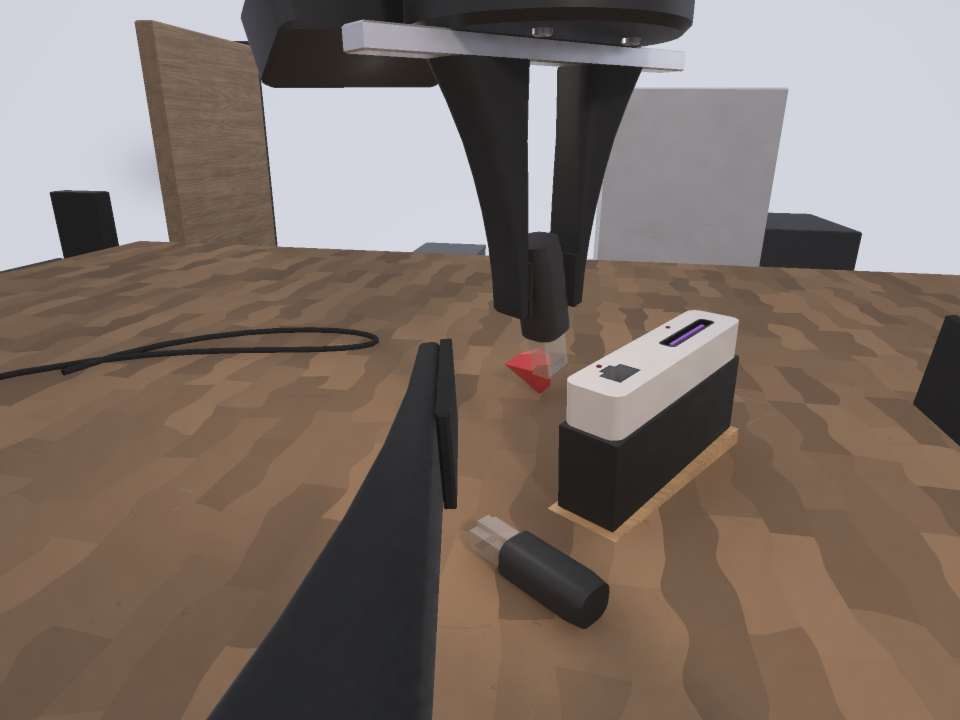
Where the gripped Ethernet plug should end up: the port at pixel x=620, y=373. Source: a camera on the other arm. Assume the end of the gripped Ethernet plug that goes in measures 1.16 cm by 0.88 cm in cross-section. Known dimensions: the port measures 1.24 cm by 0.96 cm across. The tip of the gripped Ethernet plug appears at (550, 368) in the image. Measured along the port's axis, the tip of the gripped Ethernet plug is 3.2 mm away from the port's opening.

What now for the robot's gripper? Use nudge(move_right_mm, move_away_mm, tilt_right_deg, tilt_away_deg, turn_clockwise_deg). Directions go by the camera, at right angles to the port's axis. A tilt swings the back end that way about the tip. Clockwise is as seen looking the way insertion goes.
nudge(23.9, 5.4, 5, 9, 2)

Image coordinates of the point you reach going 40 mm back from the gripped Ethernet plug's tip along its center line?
(537, 261)

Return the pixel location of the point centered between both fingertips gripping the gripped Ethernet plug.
(538, 308)

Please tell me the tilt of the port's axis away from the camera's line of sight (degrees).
66 degrees

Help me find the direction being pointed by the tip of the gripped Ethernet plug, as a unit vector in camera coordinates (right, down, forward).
[0.16, 0.84, 0.51]

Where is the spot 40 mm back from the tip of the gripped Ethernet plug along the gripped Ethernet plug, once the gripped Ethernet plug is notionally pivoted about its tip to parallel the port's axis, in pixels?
(551, 254)

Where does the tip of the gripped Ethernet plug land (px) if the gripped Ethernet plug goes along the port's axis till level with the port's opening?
(550, 377)

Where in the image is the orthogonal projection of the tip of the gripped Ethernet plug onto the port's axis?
(620, 364)
